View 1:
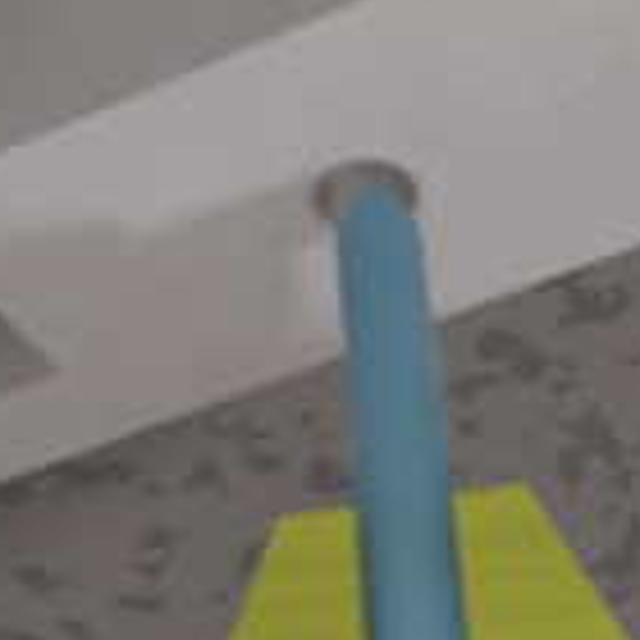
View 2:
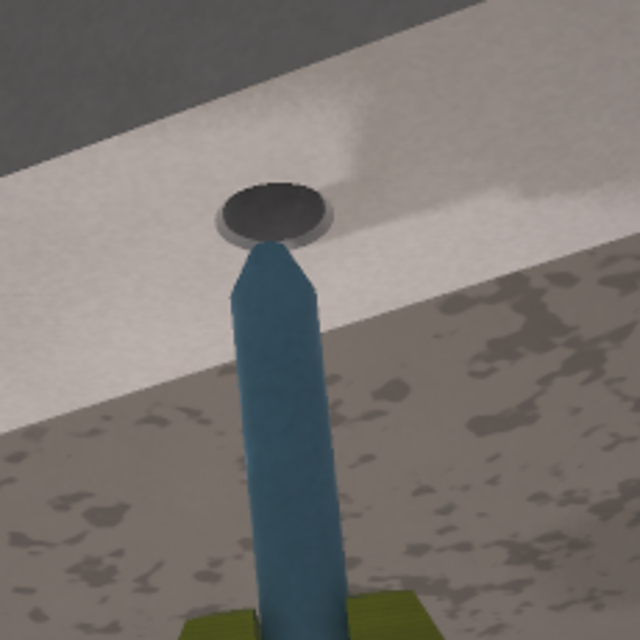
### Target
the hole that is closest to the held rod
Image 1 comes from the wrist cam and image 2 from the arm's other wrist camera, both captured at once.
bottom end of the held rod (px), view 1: [374, 201]
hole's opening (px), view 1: [365, 203]
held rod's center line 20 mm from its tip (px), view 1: [399, 429]
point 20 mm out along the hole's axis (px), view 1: [385, 430]
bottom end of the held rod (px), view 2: [268, 251]
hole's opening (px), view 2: [274, 218]
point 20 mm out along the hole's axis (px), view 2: [305, 477]
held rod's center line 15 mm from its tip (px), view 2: [288, 444]
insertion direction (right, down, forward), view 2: [-0.13, -0.95, 0.28]
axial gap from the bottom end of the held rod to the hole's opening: 1.5 mm
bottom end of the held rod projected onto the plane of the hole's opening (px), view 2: [266, 233]
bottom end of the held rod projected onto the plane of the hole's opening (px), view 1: [373, 185]

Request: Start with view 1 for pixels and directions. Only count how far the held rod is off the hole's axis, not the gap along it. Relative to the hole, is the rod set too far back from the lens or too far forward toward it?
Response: Too far forward toward the lens, 1.7 mm.

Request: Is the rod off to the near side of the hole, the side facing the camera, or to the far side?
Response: near

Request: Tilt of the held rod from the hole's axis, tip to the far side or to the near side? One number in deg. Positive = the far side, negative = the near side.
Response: 1

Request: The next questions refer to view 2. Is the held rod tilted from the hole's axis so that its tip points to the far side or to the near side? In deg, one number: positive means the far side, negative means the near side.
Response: -1

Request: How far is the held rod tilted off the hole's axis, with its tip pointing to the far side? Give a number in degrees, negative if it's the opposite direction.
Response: -1

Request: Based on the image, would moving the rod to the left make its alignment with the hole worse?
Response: Yes

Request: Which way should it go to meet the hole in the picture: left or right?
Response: Right
